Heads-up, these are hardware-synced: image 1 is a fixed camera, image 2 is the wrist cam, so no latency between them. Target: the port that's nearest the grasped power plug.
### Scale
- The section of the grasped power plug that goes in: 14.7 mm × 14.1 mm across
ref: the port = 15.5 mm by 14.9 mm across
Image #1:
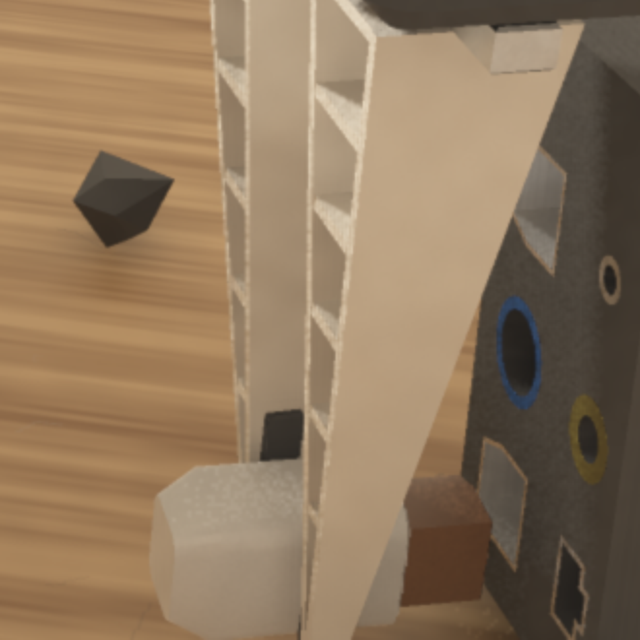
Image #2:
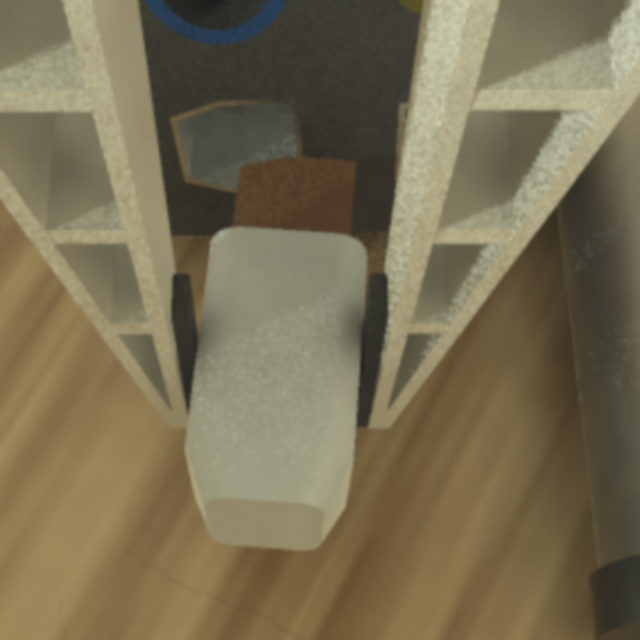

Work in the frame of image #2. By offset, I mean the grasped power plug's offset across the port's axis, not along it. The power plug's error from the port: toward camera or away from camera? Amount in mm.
Toward camera, 1.1 mm.

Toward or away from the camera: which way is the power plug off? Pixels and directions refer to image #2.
Toward the camera

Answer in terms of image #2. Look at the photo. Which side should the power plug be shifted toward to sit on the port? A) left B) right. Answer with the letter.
A

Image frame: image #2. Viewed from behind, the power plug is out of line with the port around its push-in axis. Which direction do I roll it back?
Counterclockwise

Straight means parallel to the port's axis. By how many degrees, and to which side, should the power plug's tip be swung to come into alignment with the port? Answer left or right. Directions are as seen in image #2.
3 degrees, left
